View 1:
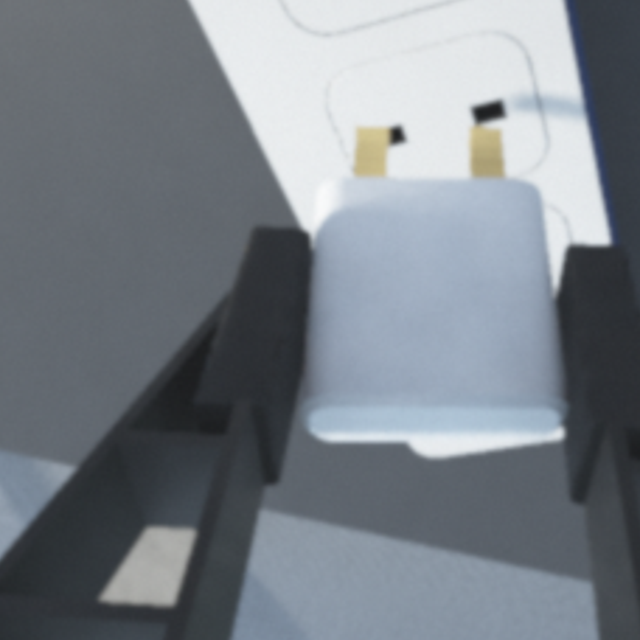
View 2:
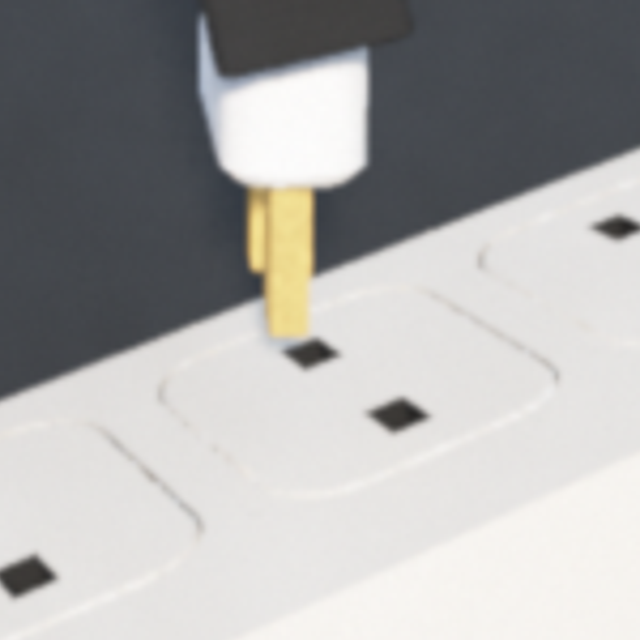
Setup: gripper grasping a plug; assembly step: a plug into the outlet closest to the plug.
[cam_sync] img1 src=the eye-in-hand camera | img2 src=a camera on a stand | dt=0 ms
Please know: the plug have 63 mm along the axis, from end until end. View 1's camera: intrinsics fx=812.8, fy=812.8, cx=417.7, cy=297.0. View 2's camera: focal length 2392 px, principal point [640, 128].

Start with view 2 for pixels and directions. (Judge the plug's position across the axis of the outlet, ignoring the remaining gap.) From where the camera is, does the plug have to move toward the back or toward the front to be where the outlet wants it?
back
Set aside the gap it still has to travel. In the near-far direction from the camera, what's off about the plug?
It's too near the camera.
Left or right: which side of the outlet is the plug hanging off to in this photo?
left
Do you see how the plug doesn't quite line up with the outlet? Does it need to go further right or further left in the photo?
It needs to go further right.
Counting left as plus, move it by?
-6 mm
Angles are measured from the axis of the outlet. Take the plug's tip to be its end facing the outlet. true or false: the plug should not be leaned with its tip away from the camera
false
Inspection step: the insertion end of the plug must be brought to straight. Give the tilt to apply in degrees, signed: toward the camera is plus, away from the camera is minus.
-4°
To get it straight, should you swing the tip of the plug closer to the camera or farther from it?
farther
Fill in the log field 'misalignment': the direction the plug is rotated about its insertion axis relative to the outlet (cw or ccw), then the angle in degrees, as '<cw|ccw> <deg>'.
cw 19
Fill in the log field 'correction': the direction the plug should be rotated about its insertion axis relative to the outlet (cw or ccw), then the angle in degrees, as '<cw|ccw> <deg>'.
ccw 19
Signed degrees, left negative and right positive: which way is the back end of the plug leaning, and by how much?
+13°
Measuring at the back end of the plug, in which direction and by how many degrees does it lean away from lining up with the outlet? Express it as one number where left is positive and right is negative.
-13°
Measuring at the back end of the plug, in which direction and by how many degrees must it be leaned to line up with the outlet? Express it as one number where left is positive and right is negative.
+13°
